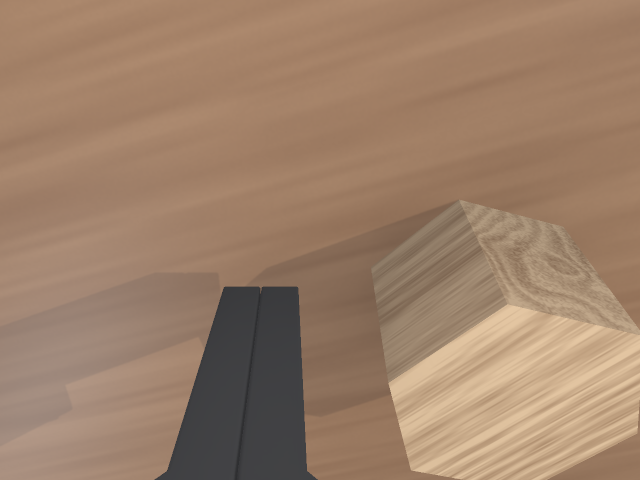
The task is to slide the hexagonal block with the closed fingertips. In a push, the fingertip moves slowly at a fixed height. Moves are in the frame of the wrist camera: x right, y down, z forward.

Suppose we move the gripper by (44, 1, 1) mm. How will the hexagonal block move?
It slides, and turns clockwise by about 15° (seen from above).

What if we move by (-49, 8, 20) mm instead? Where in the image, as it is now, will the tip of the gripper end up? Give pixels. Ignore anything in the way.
(55, 343)

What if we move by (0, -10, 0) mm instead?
(263, 267)
